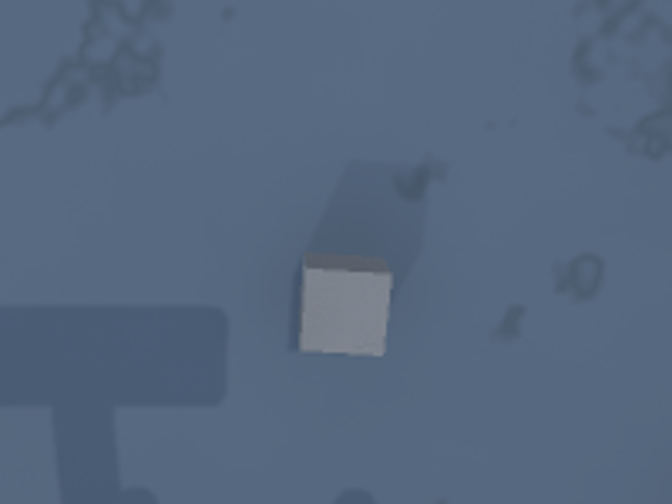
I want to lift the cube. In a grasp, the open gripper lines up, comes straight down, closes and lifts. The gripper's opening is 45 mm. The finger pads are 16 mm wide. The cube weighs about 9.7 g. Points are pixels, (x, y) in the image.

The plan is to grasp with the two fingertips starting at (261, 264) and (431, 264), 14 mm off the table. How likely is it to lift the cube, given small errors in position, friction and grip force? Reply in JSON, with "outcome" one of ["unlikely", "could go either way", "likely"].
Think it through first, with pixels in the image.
Way in: clear.
The fingers overlap it by 8 mm from their tips.
Width at the pads: 21 mm
Once gripped, the pads press on it head-on.
Weight: about 9.7 g
Center of mass: (342, 302), 9 mm horizontally from the middle of where it's gripped
The pads can hold that.
Answer: {"outcome": "likely"}
